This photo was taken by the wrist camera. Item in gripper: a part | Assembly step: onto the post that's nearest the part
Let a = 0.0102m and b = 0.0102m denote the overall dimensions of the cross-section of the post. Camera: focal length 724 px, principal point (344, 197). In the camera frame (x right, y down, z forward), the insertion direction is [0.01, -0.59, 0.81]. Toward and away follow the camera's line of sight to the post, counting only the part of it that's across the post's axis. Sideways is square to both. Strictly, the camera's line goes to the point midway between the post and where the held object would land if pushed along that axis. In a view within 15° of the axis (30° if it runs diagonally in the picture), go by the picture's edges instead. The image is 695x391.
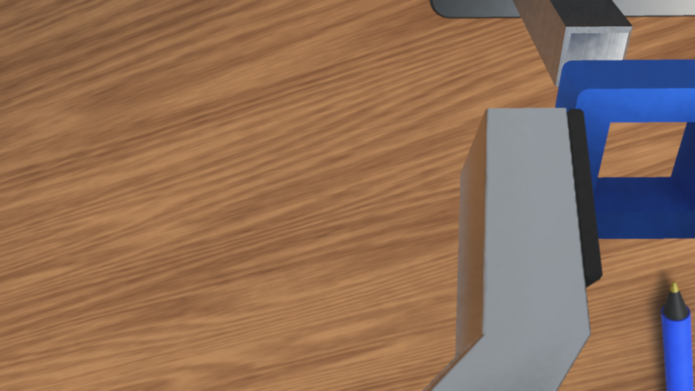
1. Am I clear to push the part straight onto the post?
Yes. It's lined up and straight, so guide it straight on.
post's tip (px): (594, 59)
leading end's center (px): (632, 135)
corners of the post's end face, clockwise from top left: (571, 33), (628, 32), (616, 84), (561, 84)
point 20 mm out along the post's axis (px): (635, 124)
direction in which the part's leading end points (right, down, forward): [0.01, -0.58, 0.81]
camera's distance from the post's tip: 12.2 cm
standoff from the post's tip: 21.9 mm
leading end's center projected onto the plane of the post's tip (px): (588, 63)
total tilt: 0.4°
